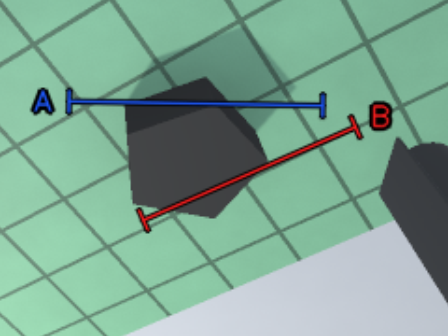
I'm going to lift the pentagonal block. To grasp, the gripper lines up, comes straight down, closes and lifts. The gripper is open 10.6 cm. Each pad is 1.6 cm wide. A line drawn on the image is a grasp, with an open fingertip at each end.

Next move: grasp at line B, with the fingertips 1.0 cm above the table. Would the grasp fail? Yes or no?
Yes
